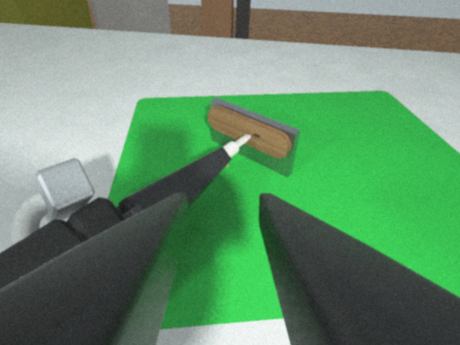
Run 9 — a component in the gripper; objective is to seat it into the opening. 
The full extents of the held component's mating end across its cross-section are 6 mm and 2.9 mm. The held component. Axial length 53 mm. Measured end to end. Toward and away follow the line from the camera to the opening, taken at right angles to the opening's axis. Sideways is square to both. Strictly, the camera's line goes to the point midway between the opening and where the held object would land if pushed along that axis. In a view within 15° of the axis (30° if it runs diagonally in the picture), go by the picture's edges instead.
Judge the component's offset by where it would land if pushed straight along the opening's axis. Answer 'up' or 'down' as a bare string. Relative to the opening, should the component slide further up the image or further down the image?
down
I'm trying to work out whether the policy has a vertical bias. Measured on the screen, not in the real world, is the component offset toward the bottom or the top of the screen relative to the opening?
Top
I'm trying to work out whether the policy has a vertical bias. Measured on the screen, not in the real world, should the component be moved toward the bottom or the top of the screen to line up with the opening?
Bottom
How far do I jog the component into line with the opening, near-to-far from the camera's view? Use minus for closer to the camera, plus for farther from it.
-2.8 mm
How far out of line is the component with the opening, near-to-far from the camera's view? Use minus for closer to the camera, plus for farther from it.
+2.8 mm
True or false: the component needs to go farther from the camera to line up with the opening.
False
